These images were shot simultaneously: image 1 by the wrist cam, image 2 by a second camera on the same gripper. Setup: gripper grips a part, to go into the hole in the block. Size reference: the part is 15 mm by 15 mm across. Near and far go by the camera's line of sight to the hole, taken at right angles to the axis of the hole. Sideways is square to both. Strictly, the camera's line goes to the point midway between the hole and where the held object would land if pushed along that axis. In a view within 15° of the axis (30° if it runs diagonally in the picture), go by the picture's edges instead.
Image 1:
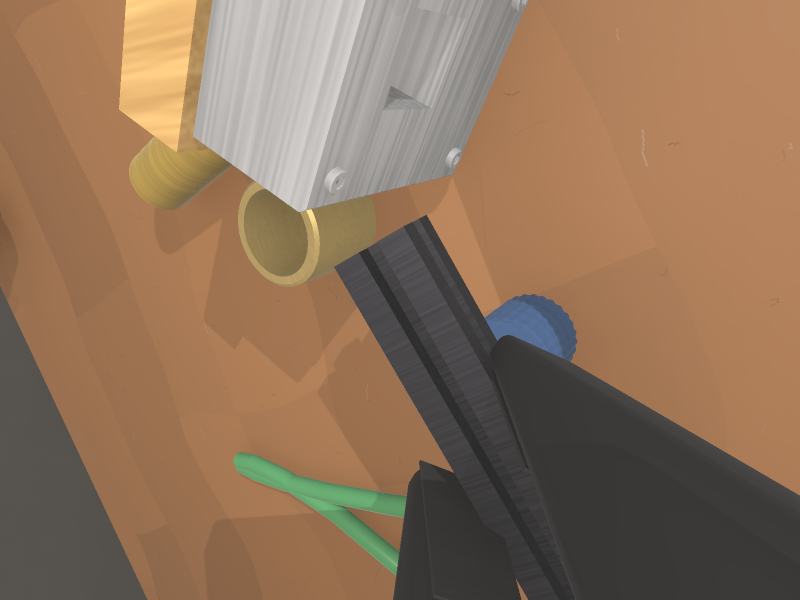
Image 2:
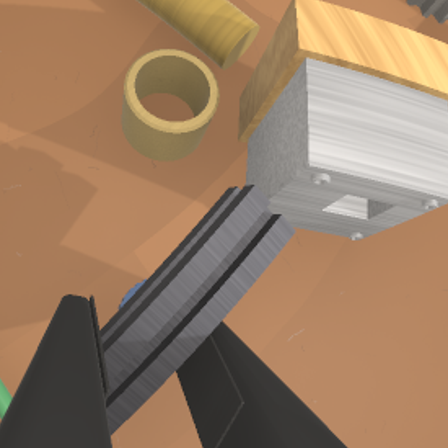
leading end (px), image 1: [382, 239]
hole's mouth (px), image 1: [425, 63]
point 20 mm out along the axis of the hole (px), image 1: [527, 118]
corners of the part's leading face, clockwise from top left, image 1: [333, 266], [403, 226], [426, 214], [364, 251]
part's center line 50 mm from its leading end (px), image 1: [512, 467]
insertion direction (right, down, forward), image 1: [-0.76, -0.56, 0.33]
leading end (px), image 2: [261, 208]
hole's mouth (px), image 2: [358, 208]
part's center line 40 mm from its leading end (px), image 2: [149, 335]
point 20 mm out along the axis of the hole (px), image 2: [354, 283]
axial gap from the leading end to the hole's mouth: 6 mm
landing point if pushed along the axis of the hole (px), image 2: [263, 182]
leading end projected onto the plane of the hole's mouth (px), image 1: [356, 222]
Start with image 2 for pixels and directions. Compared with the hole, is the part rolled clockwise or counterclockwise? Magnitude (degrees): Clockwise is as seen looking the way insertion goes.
clockwise, 14.0 deg
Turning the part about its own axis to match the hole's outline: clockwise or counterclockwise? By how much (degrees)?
counterclockwise, 14.0 deg
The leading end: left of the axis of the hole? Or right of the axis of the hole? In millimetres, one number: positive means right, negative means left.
-25
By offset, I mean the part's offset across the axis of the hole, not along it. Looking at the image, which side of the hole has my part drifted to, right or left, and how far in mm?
Left, 25 mm
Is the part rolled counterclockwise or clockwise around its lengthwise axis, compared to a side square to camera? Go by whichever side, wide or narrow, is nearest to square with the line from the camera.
clockwise
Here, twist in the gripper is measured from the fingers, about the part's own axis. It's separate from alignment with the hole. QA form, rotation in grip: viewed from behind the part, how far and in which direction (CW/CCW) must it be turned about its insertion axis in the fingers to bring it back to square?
3.8° CW
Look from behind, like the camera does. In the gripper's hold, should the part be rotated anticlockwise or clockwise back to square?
It should be rotated clockwise by 3.8 degrees.
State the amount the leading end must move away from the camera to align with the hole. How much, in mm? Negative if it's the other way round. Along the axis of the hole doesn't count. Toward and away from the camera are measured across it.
16
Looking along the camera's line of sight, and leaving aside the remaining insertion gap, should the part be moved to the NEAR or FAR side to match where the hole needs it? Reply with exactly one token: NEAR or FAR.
FAR
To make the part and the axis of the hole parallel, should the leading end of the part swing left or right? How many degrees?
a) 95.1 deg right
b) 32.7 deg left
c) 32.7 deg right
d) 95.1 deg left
b
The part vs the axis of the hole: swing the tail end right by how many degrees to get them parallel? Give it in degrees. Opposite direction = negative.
32.7
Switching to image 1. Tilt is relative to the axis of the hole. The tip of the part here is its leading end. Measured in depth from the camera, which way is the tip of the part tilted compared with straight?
Toward the camera
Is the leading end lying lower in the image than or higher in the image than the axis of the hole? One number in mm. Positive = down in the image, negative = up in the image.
29
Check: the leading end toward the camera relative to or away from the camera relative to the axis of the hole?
away
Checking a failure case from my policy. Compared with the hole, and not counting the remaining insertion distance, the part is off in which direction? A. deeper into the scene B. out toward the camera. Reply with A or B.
A
